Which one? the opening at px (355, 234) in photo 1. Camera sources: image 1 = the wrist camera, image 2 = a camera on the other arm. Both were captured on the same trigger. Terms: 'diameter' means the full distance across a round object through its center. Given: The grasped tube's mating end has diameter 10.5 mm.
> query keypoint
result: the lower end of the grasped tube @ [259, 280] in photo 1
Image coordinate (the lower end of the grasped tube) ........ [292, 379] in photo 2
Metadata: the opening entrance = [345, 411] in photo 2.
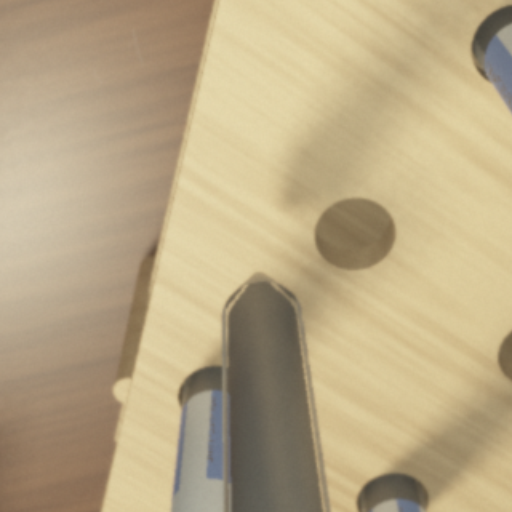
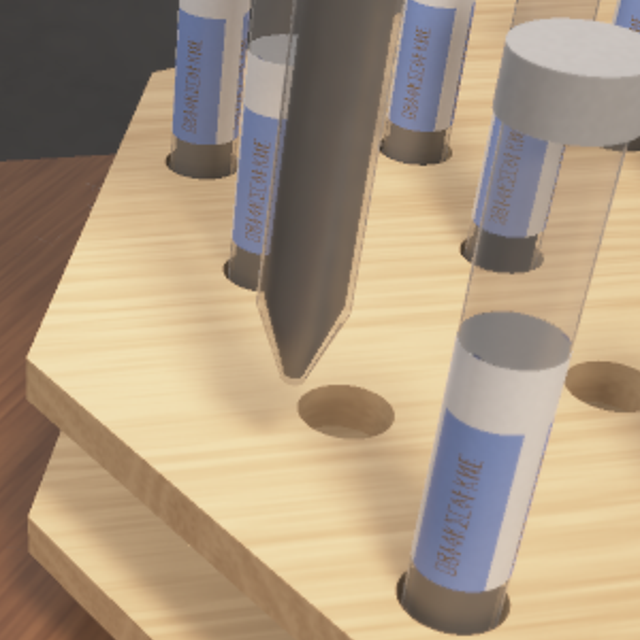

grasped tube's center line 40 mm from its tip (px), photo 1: [274, 479]
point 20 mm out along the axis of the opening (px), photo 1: [368, 306]
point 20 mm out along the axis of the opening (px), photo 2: [368, 267]
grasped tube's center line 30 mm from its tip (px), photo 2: [330, 123]
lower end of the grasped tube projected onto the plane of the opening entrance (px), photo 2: [282, 462]
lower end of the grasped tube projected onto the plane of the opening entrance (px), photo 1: [258, 240]
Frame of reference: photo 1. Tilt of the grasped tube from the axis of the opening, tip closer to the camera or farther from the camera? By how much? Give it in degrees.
0°
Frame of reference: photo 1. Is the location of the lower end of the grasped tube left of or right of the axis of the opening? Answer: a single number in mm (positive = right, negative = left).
-14.3
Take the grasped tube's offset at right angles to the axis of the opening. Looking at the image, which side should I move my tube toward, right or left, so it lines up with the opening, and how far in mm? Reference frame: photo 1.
Right, 14.3 mm
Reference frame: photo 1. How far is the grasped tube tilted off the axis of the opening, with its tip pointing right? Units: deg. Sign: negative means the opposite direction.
-2
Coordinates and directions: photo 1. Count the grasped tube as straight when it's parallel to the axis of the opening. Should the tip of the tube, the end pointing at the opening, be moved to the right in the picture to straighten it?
Yes
